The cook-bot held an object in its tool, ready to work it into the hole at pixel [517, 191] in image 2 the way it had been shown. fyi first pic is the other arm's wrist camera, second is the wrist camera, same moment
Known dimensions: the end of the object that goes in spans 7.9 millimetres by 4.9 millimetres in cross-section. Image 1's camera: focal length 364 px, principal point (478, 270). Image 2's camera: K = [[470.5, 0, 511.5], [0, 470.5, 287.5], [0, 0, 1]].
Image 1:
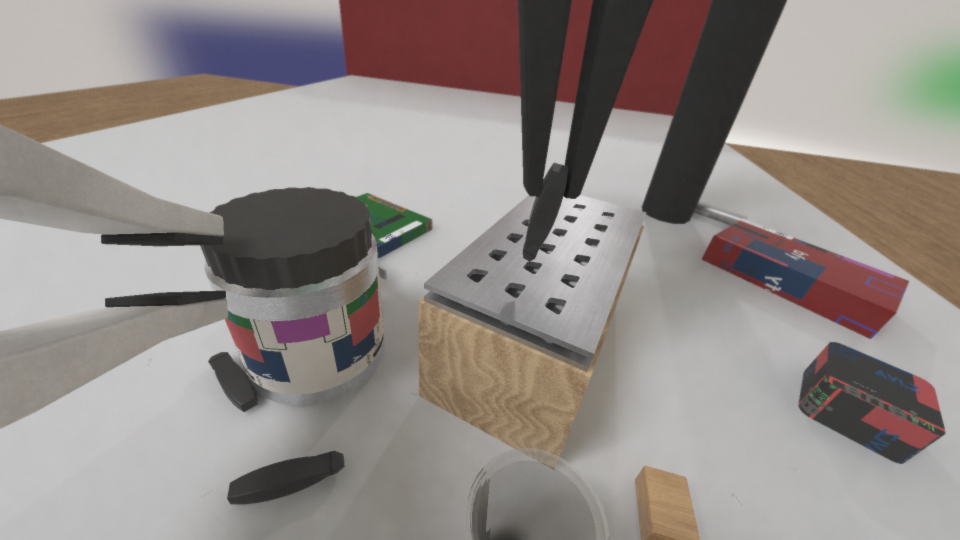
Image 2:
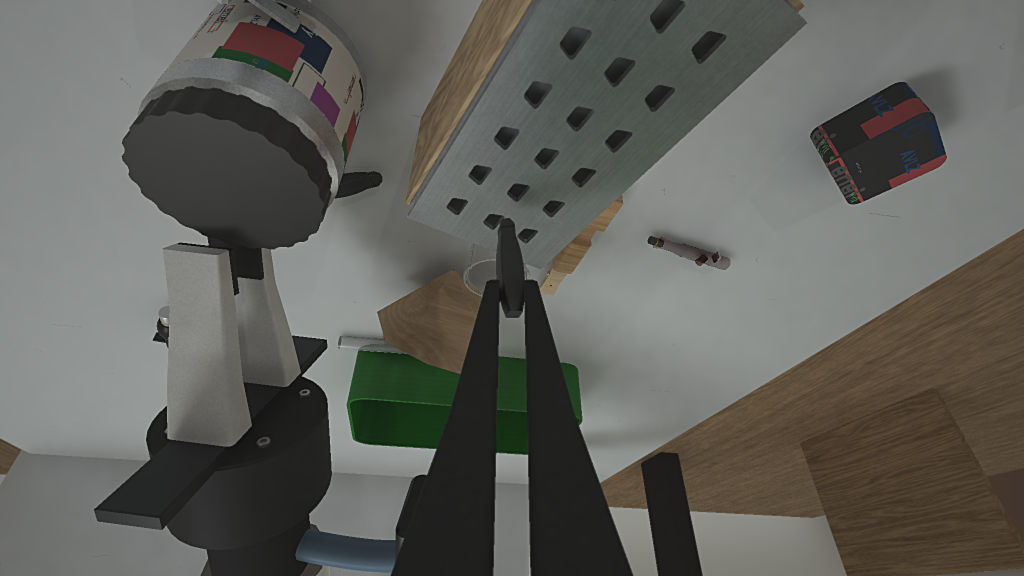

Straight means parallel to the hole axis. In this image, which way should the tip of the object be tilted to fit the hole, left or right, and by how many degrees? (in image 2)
Right, 5 degrees
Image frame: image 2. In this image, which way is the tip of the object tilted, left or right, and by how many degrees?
Left, 5 degrees
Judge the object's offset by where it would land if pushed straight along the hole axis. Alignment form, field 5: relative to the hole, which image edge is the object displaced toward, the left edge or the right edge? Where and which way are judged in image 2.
Left edge
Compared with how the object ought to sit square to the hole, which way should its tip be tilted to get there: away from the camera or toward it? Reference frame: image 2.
Away from the camera
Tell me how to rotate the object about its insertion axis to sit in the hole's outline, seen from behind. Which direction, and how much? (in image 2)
Clockwise, 18 degrees
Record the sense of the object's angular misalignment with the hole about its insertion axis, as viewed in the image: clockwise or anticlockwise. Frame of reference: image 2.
anticlockwise
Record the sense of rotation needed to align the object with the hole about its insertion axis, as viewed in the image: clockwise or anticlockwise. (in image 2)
clockwise
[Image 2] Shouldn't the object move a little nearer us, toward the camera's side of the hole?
Yes
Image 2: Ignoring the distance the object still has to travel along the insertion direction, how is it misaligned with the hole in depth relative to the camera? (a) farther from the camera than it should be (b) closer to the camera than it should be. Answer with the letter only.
a
